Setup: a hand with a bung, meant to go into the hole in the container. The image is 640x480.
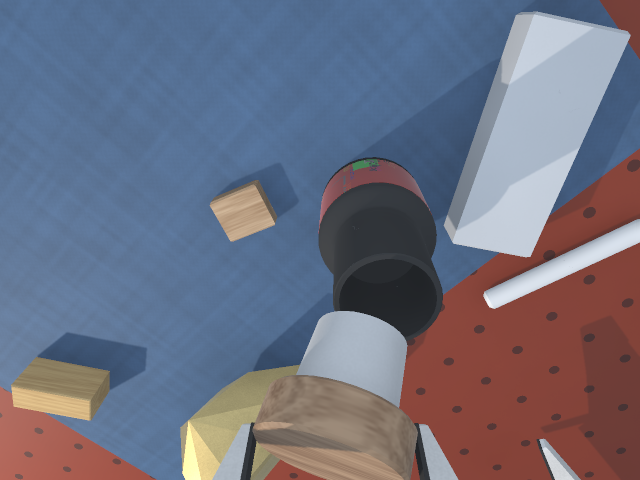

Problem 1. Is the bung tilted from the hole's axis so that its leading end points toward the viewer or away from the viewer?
Toward
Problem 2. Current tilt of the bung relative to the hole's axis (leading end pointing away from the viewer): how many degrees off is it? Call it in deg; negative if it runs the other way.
-22
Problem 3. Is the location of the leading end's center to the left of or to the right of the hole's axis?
Left
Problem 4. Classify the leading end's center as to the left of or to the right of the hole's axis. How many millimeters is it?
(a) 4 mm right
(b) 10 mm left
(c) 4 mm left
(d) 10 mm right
b
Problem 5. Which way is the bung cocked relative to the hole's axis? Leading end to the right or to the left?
Right
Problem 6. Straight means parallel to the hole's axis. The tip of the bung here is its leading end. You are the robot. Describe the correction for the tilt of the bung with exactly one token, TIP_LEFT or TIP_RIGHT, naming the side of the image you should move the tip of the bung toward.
TIP_LEFT
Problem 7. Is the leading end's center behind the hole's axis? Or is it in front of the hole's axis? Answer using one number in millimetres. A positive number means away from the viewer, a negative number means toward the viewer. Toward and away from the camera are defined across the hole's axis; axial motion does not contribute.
6
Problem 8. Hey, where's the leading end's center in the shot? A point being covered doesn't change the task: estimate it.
(361, 337)
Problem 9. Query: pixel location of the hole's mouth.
(387, 301)
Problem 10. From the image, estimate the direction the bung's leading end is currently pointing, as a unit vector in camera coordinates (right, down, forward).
[0.29, -0.74, 0.61]
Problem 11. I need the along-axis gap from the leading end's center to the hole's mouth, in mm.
9 mm
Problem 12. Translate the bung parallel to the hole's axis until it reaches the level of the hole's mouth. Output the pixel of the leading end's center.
(360, 320)
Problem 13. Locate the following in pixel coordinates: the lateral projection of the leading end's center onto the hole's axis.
(390, 317)
